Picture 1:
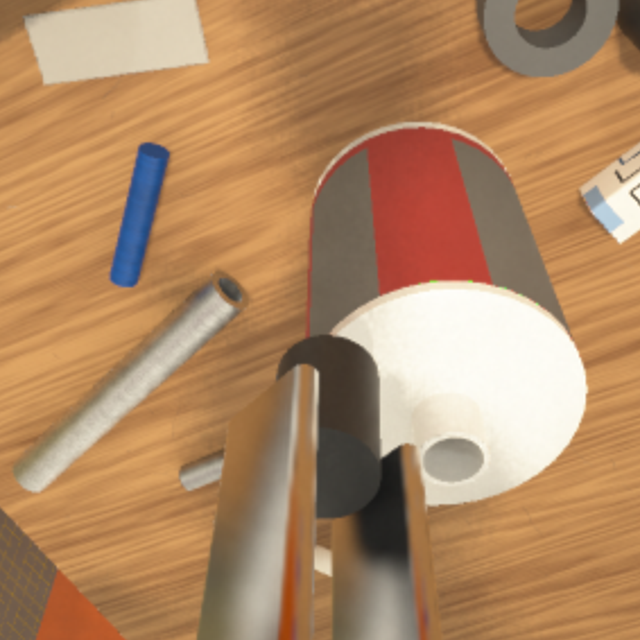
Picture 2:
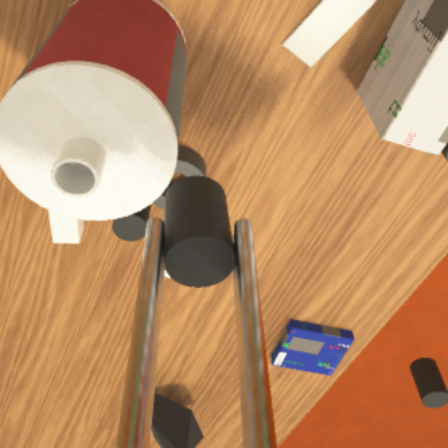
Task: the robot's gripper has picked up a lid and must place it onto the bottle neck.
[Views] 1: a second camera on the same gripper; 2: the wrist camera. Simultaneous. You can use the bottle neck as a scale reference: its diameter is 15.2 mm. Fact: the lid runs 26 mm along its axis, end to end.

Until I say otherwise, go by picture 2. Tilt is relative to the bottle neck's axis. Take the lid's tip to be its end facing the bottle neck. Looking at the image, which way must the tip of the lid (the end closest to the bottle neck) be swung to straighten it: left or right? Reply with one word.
right

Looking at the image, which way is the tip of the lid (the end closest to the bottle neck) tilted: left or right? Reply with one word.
left

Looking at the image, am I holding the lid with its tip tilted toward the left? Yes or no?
Yes

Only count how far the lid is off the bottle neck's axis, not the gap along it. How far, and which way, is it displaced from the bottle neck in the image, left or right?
36.9 mm right

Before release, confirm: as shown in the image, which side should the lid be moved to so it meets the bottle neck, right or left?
Left

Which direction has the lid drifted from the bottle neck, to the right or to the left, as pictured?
It has drifted to the right.
